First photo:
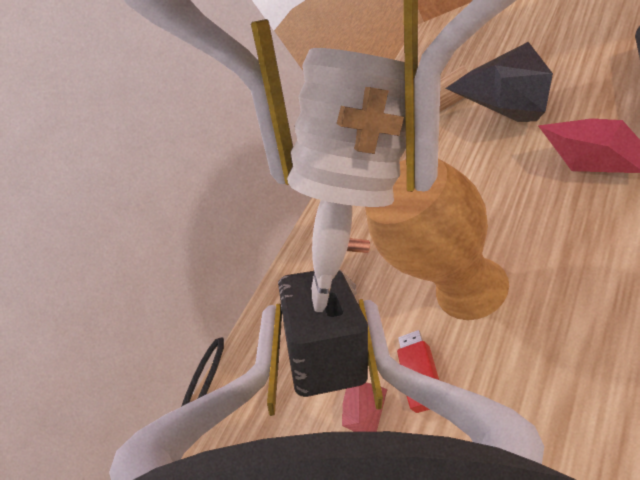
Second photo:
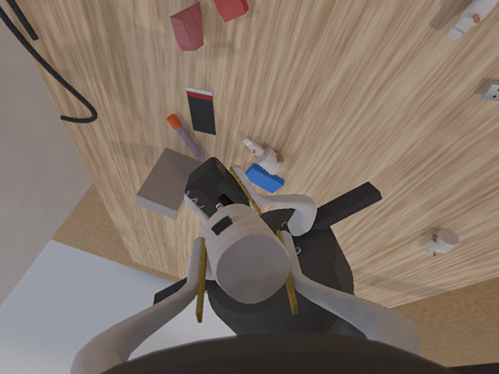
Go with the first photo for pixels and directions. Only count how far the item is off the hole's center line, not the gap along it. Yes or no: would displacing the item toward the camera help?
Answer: No
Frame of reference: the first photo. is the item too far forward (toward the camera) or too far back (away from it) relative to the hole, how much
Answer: too far forward, 1.1 mm
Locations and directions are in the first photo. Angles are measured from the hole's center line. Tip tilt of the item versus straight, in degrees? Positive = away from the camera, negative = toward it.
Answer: -3°
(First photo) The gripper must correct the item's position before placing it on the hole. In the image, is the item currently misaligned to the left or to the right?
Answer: To the left
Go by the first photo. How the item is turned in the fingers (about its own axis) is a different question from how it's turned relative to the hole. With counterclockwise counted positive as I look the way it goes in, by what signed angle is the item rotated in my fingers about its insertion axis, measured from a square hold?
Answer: 33°
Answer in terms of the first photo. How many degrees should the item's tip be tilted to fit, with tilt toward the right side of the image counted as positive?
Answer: 13°
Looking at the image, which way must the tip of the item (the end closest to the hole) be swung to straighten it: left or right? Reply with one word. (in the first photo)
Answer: right
